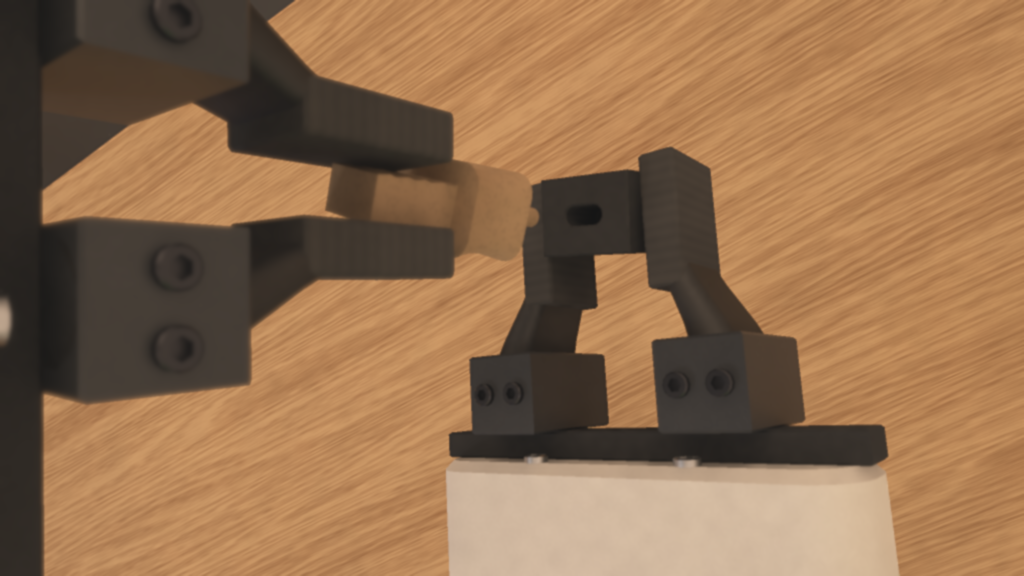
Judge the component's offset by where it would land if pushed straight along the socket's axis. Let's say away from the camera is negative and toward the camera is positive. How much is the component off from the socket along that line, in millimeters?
-6.2 mm
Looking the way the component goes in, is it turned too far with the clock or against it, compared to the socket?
With it
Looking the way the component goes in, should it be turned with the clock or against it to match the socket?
Against it
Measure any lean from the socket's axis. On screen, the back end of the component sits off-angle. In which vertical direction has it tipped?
Up
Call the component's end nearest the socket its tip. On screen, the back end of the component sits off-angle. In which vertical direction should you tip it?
Down
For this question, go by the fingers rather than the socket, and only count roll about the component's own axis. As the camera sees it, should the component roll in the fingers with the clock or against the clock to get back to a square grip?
against the clock
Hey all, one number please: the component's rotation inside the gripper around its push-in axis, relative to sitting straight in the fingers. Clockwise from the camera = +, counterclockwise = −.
16°
